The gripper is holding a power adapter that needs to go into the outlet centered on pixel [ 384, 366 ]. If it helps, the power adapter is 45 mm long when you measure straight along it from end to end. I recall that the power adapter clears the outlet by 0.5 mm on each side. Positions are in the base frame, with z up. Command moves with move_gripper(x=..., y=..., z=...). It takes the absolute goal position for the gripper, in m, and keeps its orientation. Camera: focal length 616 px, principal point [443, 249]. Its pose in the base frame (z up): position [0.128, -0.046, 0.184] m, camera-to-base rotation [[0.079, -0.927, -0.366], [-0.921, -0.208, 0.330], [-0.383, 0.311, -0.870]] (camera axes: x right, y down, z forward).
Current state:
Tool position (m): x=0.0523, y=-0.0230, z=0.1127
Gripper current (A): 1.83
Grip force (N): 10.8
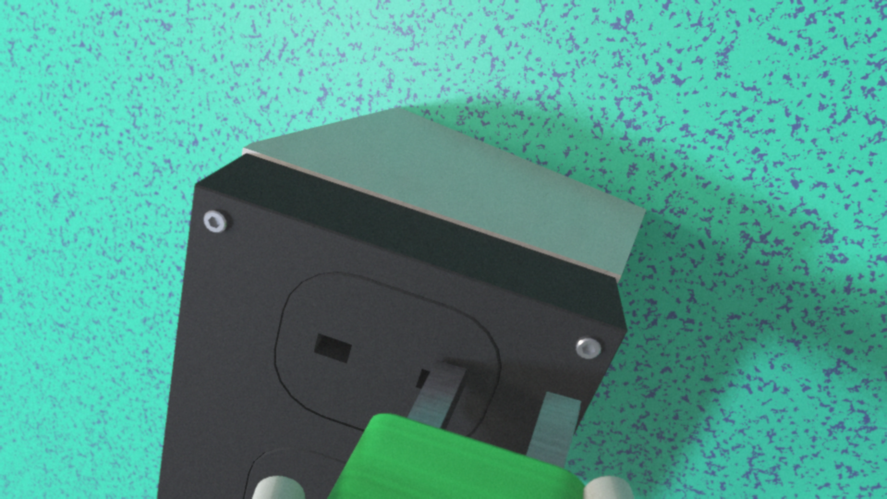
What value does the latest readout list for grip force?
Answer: 10.8 N
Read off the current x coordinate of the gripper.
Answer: 0.0523
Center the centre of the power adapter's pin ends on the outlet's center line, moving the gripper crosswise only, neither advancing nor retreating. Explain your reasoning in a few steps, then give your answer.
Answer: Now at x=0.0523, y=-0.0230, z=0.1127
Move by x=-0.0027, y=0.0240, z=0.0059
x: 0.0523 - 0.0027 = 0.0496
y: -0.0230 + 0.0240 = 0.0010
z: 0.1127 + 0.0059 = 0.1186
Answer: move_gripper(x=0.0496, y=0.0010, z=0.1186)
